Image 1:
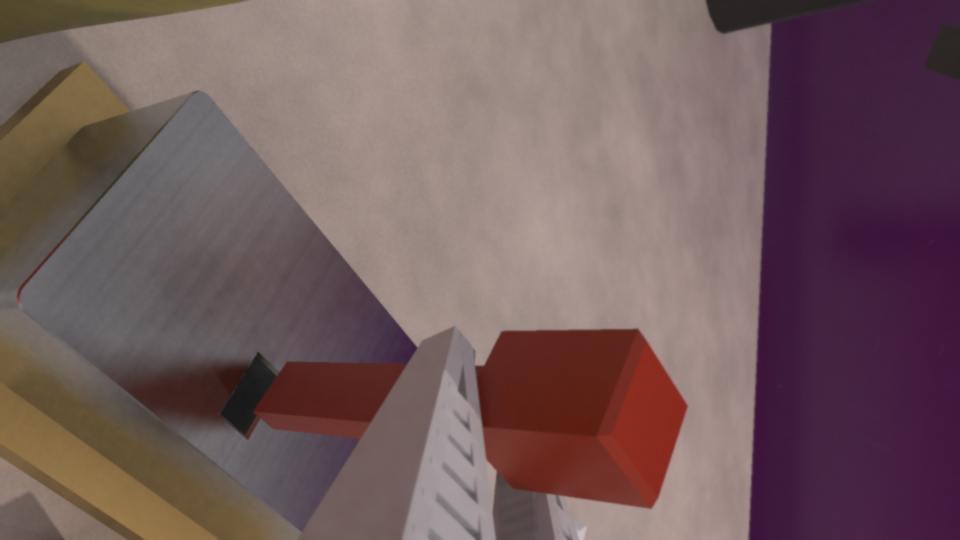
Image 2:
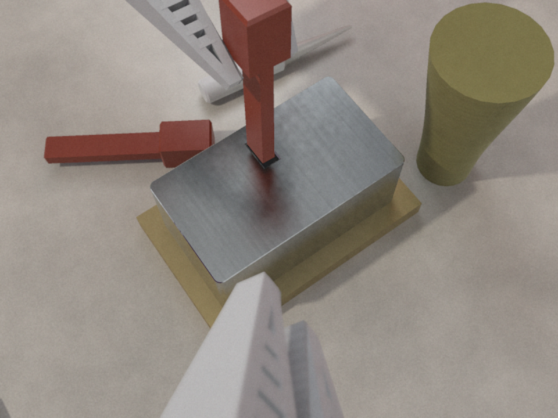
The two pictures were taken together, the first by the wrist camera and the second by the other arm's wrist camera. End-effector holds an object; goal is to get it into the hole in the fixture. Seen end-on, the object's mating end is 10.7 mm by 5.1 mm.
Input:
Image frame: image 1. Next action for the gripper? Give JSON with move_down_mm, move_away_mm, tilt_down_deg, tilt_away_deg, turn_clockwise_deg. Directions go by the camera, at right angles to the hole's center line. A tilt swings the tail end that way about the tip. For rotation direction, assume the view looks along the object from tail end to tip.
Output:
{"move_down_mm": 0.2, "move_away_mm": -2.2, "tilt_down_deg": -2, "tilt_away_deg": 6, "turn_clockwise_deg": -1}

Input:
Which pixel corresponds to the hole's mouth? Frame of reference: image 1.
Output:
(252, 395)

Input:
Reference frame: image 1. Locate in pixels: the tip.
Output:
(277, 394)

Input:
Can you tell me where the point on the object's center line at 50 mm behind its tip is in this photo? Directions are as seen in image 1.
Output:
(497, 409)

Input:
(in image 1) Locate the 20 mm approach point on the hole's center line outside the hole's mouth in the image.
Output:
(335, 396)

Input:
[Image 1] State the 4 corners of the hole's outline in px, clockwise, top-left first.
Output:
(258, 355), (281, 377), (247, 435), (222, 414)

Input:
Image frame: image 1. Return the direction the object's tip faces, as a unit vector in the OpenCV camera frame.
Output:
[-0.76, 0.06, 0.64]

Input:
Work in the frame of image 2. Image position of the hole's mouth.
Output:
(262, 151)

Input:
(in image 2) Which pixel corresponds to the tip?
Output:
(260, 151)

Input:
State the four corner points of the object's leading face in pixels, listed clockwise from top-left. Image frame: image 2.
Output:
(249, 145), (258, 140), (271, 157), (263, 162)

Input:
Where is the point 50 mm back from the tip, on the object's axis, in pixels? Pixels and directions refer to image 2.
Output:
(257, 56)

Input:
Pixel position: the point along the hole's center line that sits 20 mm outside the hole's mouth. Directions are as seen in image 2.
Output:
(260, 123)

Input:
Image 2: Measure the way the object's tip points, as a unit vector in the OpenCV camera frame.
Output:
[0.00, 0.51, 0.86]

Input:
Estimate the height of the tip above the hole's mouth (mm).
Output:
3.7 mm

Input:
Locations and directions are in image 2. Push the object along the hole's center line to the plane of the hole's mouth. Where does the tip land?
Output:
(261, 156)

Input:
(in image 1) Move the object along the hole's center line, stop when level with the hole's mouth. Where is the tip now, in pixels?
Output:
(263, 394)

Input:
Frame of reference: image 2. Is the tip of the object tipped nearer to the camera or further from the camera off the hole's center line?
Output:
nearer

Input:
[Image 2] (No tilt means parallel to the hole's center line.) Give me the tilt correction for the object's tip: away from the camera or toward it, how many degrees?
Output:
Away from the camera, 6°

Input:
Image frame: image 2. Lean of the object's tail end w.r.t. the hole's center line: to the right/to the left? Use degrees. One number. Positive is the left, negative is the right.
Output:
-1

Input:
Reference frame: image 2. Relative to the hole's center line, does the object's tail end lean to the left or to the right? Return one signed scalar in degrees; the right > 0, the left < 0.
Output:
1
